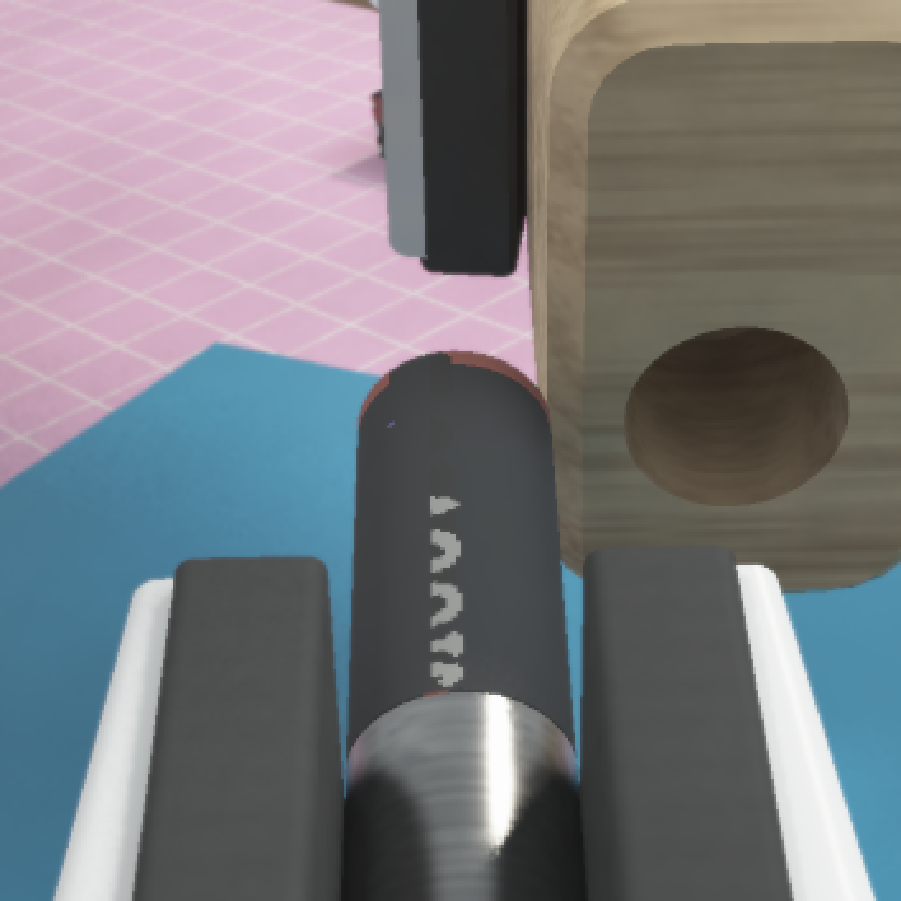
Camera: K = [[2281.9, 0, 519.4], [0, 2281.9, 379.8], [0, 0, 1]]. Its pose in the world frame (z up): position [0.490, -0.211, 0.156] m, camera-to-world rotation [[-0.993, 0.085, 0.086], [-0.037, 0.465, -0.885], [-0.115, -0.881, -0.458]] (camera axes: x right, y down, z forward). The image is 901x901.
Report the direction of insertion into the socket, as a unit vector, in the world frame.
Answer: [0.05, -0.99, 0.16]
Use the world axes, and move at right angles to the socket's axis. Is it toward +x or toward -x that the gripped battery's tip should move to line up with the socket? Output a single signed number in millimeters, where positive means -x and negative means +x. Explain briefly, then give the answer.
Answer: Move to the right ≈ 15.3 mm, along [-1.00, -0.06, -0.01]
Move away from the viewer ≈ 1.7 mm, along [0.02, -0.16, -0.99]
x: 15.3 × -1.0 + 1.7 × 0.02 = -15.3 mm
So: 15.3
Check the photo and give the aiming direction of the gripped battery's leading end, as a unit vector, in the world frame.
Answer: [0.05, -0.99, 0.16]
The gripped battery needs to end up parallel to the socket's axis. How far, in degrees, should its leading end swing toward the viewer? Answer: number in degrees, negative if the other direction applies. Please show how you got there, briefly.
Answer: If it were straight, the gripped battery would be seen about 37° from end-on
It's seen about 37° from end-on
Its tail end leans 37 - 37 = 0°
So: 0
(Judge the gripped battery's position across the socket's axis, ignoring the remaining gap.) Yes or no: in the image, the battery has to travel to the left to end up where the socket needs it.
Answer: No
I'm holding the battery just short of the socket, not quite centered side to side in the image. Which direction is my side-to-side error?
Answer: Leftward.
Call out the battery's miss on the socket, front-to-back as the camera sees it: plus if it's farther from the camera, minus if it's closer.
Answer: -1.7 mm
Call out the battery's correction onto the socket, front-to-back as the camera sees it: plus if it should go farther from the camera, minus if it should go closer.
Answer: +1.7 mm
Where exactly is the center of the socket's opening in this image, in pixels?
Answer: (736, 419)
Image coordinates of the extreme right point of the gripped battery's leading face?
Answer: (546, 415)
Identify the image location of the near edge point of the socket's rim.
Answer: (730, 327)
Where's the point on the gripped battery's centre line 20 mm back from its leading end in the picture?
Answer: (459, 681)
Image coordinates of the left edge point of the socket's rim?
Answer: (623, 430)
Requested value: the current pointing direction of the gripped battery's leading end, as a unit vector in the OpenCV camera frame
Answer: [-0.04, -0.59, 0.80]
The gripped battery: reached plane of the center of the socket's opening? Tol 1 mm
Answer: Yes
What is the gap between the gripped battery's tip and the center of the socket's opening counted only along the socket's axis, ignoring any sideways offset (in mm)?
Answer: 0.2
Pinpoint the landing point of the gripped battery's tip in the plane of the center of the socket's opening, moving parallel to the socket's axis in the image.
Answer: (454, 422)
